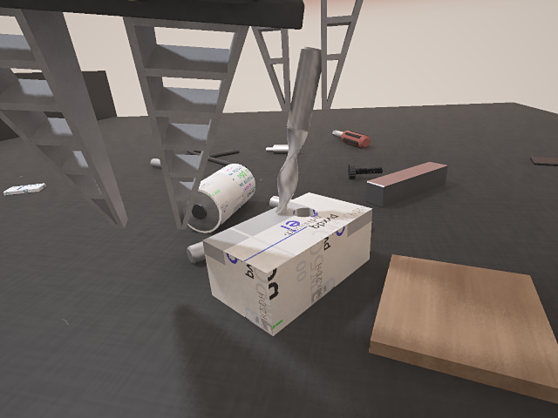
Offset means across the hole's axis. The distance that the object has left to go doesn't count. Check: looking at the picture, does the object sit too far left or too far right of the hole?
Too far left
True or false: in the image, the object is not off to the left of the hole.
False
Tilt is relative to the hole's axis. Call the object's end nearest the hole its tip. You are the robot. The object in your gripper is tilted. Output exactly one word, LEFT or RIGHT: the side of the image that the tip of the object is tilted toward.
LEFT
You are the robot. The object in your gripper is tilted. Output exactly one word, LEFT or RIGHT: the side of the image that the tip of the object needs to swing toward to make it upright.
RIGHT
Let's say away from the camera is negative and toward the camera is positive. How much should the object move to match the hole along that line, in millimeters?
+2.3 mm
